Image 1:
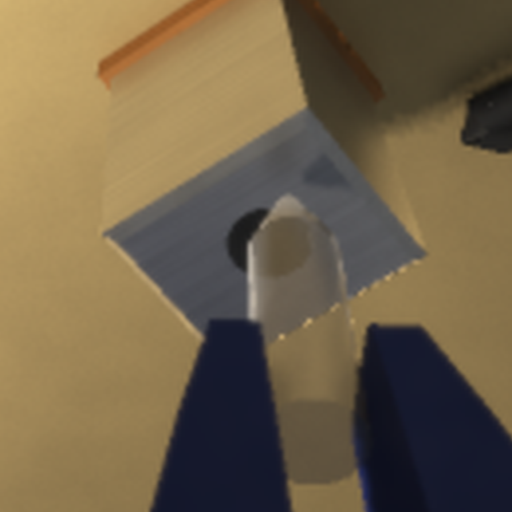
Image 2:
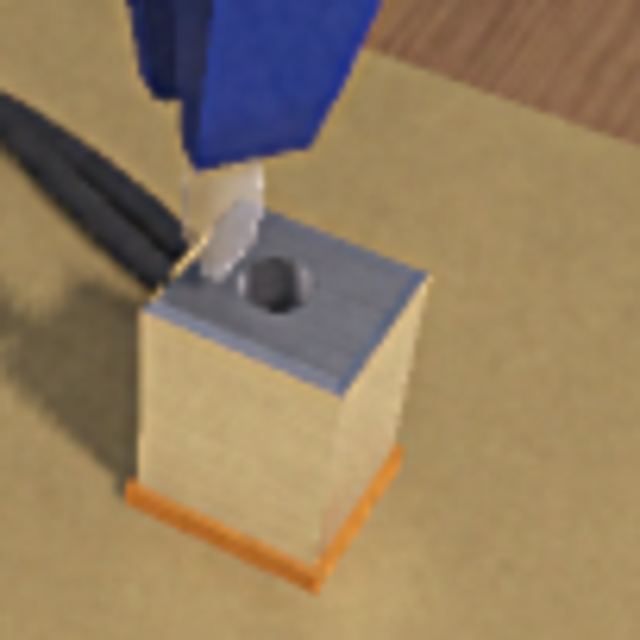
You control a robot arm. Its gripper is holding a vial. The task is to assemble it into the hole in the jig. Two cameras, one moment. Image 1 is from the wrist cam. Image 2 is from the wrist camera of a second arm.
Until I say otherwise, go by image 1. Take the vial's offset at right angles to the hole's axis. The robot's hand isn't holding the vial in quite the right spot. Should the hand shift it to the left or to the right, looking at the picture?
It should shift it to the left.
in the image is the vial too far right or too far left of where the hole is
too far right
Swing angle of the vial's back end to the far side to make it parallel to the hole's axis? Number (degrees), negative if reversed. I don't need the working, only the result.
1
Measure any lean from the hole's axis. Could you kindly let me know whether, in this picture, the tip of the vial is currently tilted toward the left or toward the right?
The tip is tilted toward the right.
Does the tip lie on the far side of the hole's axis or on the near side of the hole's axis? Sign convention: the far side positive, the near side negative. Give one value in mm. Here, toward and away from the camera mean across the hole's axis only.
-9.0
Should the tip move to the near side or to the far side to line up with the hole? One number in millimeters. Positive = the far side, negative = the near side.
9.0
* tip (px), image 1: [288, 204]
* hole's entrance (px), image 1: [269, 243]
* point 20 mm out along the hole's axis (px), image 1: [286, 355]
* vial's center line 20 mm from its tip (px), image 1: [300, 315]
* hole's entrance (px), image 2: [276, 285]
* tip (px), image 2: [215, 273]
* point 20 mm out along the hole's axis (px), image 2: [288, 179]
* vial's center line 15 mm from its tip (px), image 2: [221, 197]
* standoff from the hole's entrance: 4.4 mm
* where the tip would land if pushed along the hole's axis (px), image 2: [214, 295]
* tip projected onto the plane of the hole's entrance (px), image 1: [284, 183]
